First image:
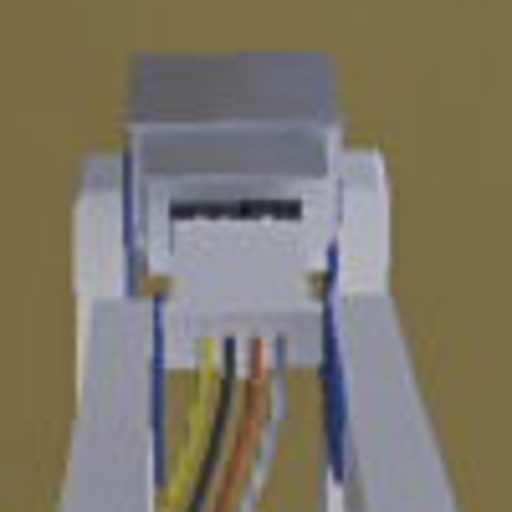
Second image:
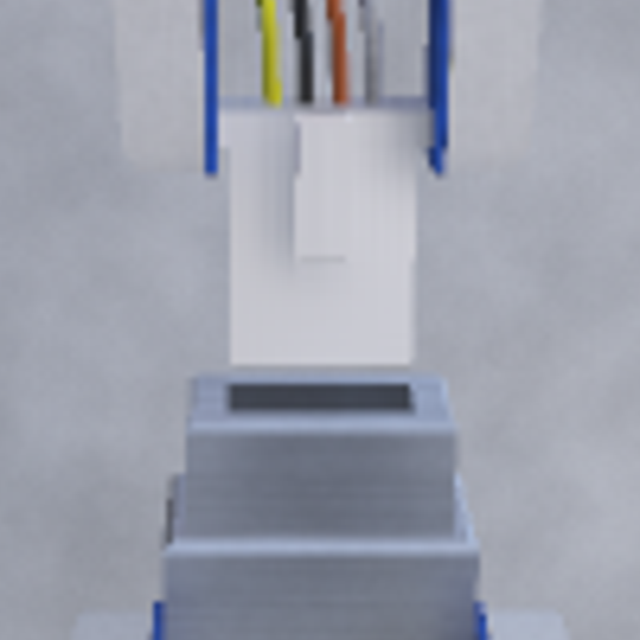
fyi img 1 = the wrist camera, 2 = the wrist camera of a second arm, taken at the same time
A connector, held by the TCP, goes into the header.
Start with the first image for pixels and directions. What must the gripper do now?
It's lined up and straight, so slide it straight in.
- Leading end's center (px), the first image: [236, 241]
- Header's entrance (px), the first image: [235, 226]
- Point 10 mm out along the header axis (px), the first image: [238, 285]
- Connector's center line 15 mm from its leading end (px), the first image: [242, 335]
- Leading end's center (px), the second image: [320, 358]
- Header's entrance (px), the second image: [319, 397]
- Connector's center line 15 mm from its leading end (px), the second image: [323, 116]
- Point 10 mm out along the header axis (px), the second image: [321, 241]
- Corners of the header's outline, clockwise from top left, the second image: [226, 384], [409, 384], [415, 411], [225, 411]
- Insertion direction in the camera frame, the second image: [0.00, 0.92, 0.40]
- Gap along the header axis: 3 mm
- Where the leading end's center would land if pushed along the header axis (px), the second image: [319, 397]
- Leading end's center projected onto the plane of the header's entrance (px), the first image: [235, 226]
